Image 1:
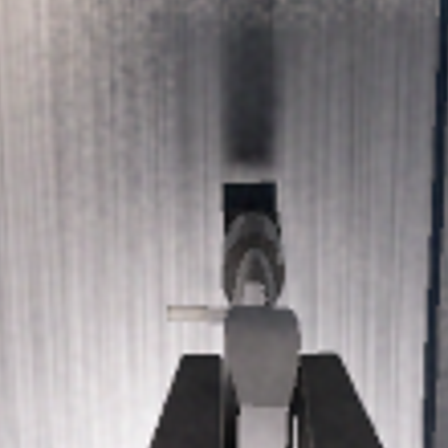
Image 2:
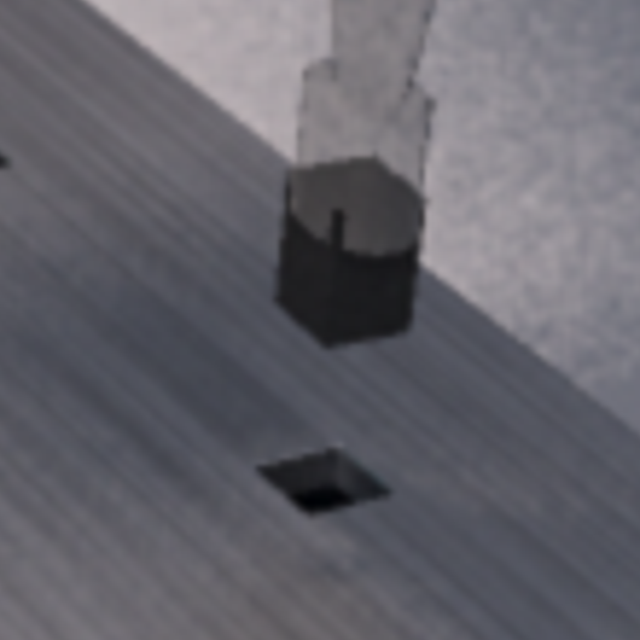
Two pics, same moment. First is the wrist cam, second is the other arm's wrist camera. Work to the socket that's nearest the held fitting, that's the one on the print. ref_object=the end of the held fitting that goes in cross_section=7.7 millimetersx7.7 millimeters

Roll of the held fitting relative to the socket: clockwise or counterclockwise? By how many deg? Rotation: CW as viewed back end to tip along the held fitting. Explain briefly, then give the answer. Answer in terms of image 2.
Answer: Across its tip, its midline runs from (298, 327) to (384, 311)
Matched to the socket, that would run from (300, 328) to (383, 310)
So it's rolled about 3° clockwise
Answer: Clockwise, 3°
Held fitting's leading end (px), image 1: (251, 234)
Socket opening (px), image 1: (249, 208)
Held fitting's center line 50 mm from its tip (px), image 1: (257, 356)
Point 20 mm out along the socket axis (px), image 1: (251, 245)
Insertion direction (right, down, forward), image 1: [0.00, -0.33, 0.94]
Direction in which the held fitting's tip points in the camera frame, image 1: [0.00, -0.33, 0.94]
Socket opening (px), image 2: (324, 479)
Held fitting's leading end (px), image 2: (341, 319)
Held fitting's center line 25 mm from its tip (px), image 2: (376, 22)
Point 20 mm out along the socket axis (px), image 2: (349, 256)
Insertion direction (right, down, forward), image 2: [-0.16, 0.84, 0.52]
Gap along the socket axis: 14.4 mm
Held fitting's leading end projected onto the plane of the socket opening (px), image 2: (323, 479)
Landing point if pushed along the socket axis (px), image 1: (249, 207)
